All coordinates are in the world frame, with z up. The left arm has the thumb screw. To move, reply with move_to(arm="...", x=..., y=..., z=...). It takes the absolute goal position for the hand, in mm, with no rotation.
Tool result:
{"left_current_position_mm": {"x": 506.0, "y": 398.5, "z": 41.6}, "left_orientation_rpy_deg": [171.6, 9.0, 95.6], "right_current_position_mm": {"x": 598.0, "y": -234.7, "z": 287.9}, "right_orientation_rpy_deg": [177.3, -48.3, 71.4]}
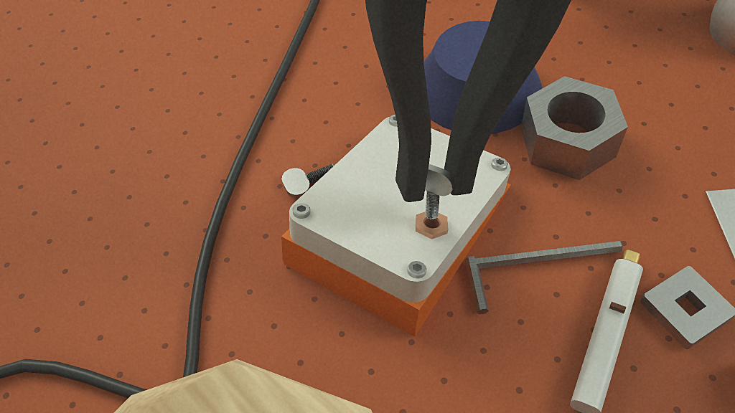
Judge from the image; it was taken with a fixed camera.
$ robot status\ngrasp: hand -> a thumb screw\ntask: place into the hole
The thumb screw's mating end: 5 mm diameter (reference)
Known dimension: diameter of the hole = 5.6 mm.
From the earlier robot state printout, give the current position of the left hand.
{"x": 506.0, "y": 398.5, "z": 41.6}

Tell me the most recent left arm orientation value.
[171.6, 9.0, 95.6]

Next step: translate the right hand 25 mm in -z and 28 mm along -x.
move_to(arm="right", x=570.0, y=-234.7, z=262.9)
